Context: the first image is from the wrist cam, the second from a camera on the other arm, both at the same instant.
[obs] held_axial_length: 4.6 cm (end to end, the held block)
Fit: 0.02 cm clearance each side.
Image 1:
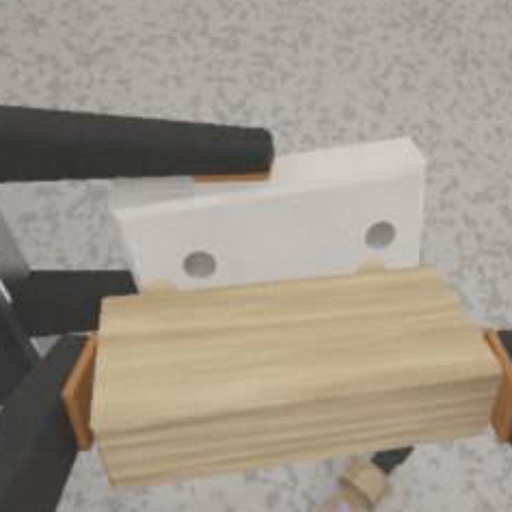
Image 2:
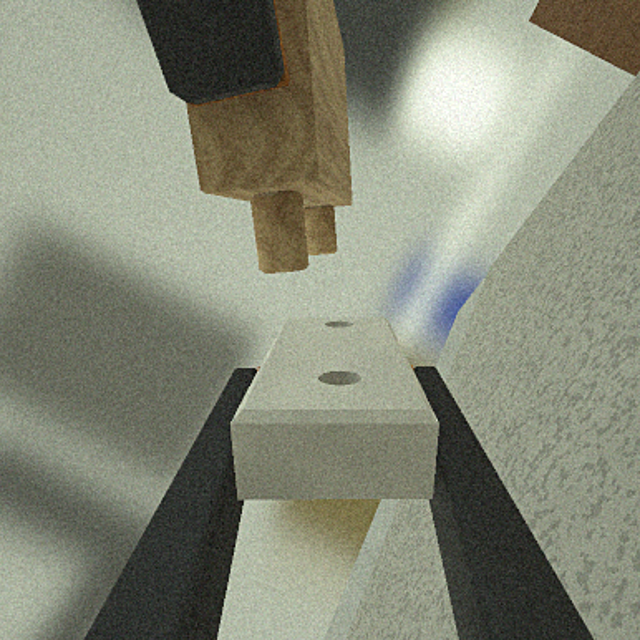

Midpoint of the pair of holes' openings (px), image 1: (291, 250)
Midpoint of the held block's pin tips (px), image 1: (268, 282)
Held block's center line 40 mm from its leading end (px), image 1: (302, 406)
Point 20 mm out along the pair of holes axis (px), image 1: (304, 298)
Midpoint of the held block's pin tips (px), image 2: (307, 260)
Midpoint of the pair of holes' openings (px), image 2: (339, 345)
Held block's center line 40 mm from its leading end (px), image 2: (286, 27)
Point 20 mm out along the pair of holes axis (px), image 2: (339, 259)
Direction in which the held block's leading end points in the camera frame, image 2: [0.07, 0.93, 0.35]
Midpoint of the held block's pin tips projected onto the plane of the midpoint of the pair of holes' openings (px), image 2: (310, 354)
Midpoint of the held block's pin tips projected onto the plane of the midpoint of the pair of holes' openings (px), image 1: (257, 233)
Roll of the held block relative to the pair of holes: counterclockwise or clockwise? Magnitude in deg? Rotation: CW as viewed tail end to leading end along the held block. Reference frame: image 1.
Clockwise, 5 degrees
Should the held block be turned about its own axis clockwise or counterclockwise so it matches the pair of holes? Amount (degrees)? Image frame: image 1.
Counterclockwise, 5 degrees
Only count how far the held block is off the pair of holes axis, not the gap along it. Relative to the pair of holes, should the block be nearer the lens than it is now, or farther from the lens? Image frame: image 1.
Farther
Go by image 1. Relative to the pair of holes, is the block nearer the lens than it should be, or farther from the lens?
Nearer
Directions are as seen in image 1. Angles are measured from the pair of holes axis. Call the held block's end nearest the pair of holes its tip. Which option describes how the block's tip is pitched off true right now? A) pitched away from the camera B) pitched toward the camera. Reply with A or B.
A
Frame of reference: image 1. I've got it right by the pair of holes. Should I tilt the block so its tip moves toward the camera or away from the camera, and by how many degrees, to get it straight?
Tip toward the camera, 4°
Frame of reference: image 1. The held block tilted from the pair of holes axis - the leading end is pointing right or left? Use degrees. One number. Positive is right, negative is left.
-2
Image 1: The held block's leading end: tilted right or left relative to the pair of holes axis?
Left
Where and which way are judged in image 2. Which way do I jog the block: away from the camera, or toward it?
away
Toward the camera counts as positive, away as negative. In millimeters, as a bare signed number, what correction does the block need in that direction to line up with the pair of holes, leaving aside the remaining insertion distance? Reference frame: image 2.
-7.7
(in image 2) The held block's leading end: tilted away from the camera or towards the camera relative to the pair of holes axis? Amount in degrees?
Towards, 1 degree
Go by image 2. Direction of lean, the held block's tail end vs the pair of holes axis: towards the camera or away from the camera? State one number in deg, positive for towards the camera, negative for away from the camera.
-1
